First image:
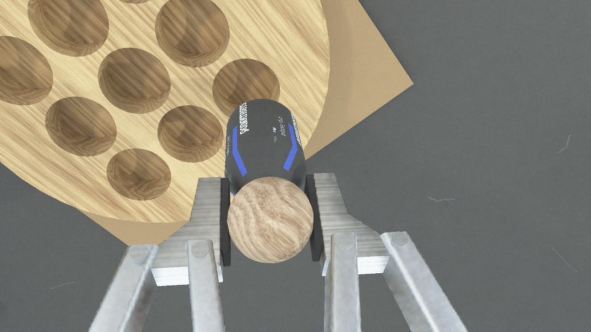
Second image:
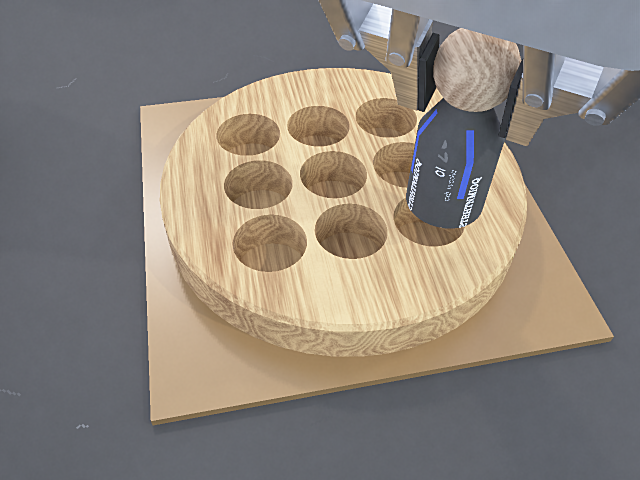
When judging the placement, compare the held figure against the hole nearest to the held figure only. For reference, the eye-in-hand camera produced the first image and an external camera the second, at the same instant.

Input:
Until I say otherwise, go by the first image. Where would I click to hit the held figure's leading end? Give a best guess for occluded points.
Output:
(262, 130)
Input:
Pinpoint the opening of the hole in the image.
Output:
(246, 91)
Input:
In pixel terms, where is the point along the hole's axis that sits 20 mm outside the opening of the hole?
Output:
(247, 112)
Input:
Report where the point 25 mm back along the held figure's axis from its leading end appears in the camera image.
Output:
(265, 165)
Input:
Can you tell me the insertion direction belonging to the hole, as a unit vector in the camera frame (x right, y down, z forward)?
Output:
[-0.11, -0.52, 0.84]
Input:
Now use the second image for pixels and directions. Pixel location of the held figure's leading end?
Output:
(444, 200)
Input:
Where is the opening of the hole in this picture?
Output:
(429, 218)
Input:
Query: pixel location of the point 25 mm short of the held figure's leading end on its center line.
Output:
(457, 146)
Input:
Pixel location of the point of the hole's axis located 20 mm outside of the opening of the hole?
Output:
(437, 181)
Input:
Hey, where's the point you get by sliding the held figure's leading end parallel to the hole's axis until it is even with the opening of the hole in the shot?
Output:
(435, 237)
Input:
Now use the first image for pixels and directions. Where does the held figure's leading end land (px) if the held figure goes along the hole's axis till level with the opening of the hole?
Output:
(259, 108)
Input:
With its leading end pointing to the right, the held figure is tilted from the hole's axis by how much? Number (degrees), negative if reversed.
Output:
0
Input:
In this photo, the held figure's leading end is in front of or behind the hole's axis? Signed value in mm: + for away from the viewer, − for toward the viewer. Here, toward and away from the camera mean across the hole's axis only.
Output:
8.0
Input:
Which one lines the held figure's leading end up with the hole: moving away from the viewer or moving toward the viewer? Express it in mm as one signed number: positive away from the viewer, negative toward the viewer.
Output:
-8.0
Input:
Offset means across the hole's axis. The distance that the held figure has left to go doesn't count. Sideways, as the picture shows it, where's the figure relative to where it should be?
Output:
Too far right
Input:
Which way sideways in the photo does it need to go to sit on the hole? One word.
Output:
left
